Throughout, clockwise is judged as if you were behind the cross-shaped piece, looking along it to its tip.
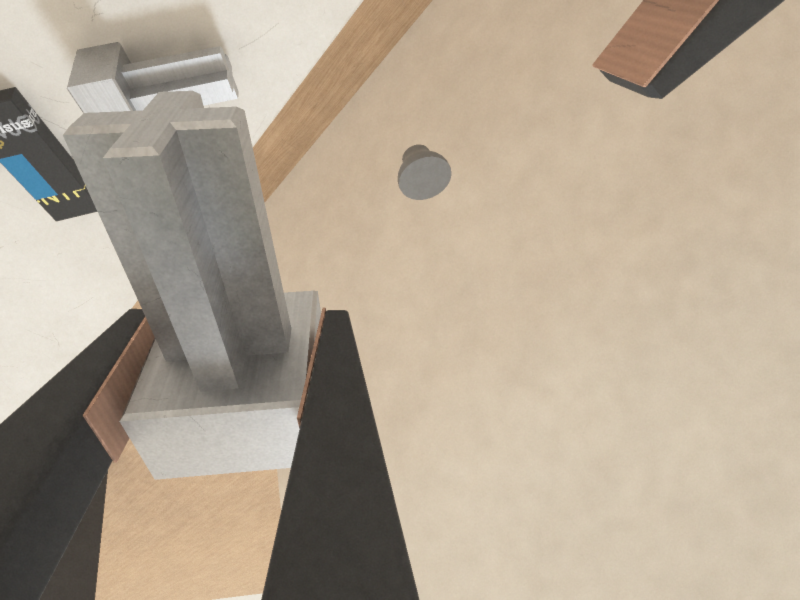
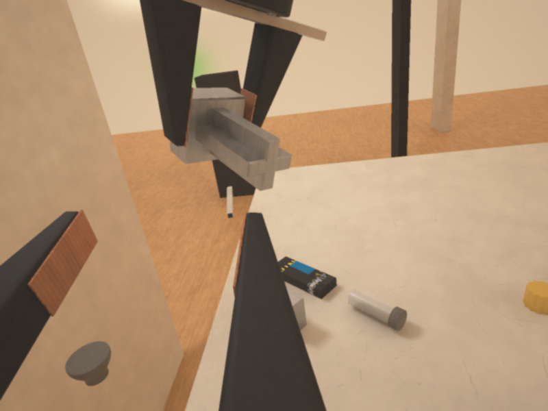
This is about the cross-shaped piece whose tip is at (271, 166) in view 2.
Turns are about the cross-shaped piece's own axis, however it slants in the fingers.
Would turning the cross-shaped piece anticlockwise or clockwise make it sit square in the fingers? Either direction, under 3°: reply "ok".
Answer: Anticlockwise
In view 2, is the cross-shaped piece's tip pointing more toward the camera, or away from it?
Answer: Toward
